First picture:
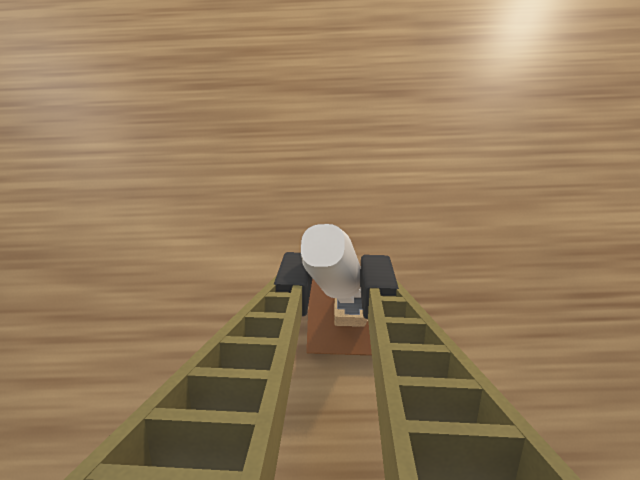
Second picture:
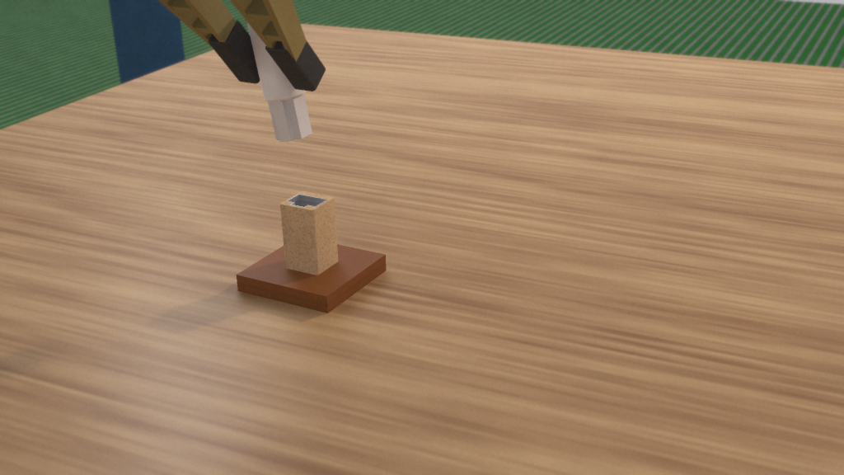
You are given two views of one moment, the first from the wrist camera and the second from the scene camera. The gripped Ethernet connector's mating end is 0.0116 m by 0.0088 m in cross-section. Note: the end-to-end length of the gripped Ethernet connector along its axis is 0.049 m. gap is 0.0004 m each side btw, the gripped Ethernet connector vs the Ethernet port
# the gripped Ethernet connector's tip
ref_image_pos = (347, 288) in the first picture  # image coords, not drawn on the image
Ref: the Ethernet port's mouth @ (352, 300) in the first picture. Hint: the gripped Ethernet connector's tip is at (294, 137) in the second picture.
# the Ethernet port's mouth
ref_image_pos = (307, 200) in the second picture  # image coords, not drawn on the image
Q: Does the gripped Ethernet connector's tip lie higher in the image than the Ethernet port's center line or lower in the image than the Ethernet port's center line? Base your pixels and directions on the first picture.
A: lower
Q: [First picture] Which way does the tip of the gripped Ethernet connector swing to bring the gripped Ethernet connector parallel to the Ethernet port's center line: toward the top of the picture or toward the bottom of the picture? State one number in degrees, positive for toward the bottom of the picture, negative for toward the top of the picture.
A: -1
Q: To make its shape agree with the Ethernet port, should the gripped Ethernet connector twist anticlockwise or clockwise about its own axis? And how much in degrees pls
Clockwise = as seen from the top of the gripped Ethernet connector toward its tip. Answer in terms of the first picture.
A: 1° anticlockwise
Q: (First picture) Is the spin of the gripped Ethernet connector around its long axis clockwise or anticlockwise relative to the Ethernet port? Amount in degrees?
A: 1° clockwise
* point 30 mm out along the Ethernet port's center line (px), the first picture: (356, 283)
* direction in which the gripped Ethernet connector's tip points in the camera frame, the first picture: [0.20, 0.35, 0.92]
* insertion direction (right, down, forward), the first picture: [0.03, 0.34, 0.94]
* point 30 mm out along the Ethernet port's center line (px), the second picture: (301, 122)
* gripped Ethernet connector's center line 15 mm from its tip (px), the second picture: (285, 96)
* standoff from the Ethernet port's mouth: 24.3 mm
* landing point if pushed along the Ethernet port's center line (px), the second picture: (299, 199)
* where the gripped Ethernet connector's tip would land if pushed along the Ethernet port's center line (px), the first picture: (345, 301)
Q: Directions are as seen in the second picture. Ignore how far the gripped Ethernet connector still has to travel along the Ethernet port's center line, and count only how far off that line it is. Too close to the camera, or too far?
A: Too far.
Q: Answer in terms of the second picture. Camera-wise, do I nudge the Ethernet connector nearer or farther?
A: nearer
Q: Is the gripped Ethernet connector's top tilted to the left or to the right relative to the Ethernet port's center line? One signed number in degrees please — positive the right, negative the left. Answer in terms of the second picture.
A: -8
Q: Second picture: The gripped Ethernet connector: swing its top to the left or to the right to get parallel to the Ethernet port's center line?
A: right
